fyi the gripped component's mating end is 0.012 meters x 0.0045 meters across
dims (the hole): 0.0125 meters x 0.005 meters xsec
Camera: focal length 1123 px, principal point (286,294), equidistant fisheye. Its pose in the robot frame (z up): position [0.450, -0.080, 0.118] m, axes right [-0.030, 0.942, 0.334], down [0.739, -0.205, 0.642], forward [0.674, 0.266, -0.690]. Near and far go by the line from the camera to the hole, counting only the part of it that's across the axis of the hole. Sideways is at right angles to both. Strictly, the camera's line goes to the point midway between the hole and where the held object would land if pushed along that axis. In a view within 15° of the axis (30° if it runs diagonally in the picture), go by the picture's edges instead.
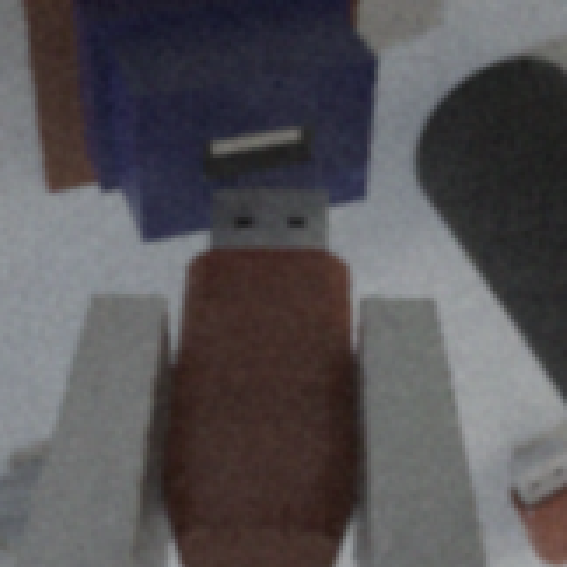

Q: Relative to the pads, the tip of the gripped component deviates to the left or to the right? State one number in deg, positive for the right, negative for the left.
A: 0
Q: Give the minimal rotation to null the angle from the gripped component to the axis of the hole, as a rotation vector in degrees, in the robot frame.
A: [-20, 0, 0]
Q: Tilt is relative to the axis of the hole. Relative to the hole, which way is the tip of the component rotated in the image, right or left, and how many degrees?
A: Right, 19 degrees
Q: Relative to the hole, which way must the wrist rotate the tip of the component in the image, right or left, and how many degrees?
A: Left, 19 degrees
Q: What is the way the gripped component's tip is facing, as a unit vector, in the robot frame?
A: [-0.01, 0.35, -0.94]
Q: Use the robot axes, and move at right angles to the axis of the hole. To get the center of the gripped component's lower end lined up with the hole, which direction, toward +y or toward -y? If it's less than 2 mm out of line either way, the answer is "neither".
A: neither
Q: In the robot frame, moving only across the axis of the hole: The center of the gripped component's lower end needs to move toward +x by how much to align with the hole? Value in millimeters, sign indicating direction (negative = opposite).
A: -3.9
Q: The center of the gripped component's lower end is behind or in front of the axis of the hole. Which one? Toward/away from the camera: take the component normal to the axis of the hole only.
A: Behind
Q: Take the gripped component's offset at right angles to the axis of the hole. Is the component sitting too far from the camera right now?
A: Yes
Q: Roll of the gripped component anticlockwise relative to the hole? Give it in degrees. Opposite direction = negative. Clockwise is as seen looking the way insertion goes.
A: 2
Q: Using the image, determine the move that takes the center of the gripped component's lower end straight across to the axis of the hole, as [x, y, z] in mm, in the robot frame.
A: [-3.9, 0.0, 0.0]
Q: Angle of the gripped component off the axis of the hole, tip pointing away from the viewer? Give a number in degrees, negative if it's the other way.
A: 8
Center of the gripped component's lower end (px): (271,204)
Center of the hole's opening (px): (258,152)
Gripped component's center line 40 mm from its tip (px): (258,514)
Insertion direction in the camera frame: [-0.33, -0.64, 0.69]
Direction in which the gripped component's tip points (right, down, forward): [0.02, -0.68, 0.74]
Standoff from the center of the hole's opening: 4.3 mm
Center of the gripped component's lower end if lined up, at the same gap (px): (272,174)
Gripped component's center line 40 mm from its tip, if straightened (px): (430,492)
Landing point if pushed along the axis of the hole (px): (258,181)
